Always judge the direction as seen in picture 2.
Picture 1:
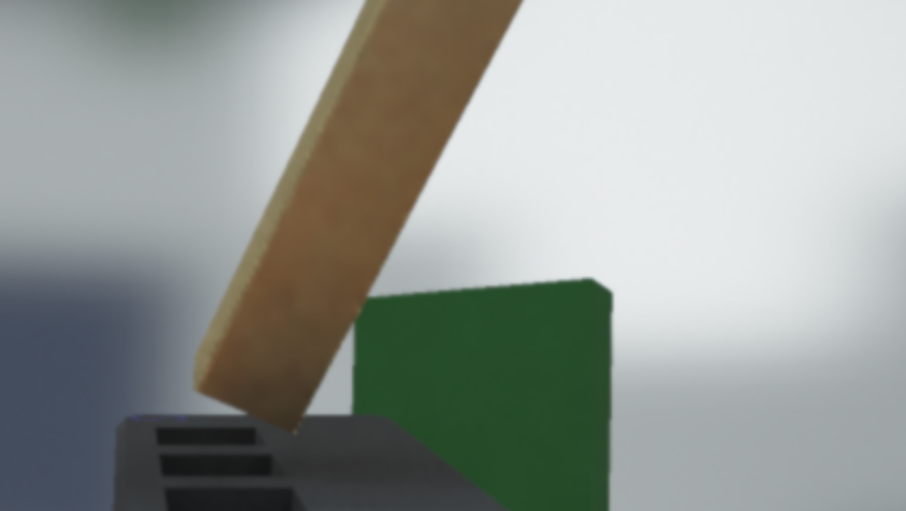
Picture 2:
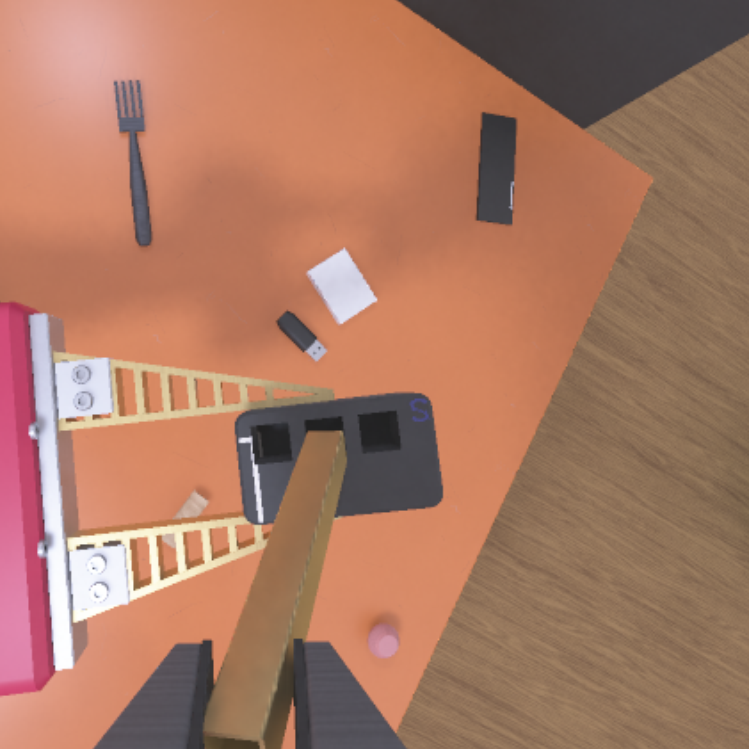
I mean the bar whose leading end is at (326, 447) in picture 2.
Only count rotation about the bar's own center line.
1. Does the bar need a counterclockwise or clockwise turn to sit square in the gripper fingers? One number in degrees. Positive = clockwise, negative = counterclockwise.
+8

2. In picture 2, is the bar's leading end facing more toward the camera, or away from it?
away
